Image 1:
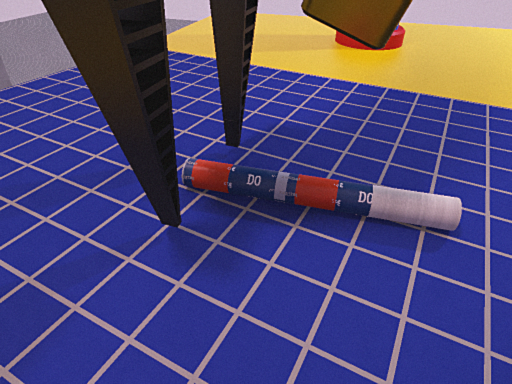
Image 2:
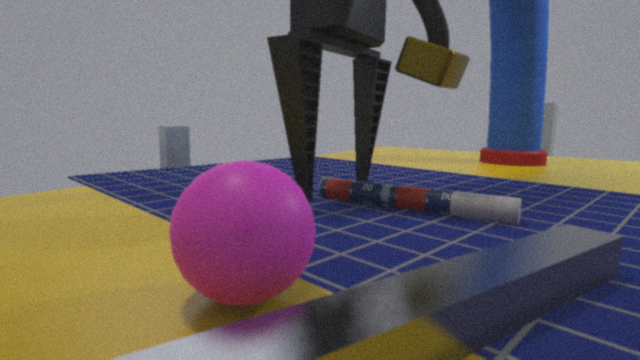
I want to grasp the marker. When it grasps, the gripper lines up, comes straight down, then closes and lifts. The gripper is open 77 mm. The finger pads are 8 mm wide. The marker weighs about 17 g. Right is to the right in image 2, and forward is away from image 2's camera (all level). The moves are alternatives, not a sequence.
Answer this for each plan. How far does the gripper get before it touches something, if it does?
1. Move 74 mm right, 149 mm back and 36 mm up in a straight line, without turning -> All the way
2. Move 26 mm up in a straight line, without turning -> All the way
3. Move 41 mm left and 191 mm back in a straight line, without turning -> About 34 mm
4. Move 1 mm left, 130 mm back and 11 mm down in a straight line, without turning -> About 37 mm
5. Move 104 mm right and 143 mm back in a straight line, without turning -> About 81 mm
